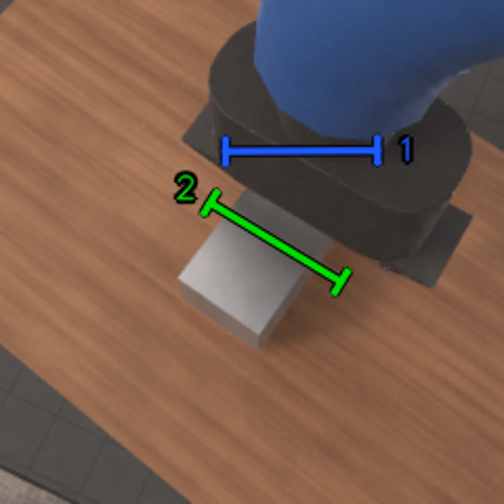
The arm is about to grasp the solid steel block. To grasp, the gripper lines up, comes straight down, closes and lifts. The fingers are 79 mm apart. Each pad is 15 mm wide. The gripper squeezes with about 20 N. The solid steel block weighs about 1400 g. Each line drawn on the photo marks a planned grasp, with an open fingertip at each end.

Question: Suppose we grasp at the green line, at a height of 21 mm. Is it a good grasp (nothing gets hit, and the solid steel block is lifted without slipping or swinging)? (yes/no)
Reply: yes
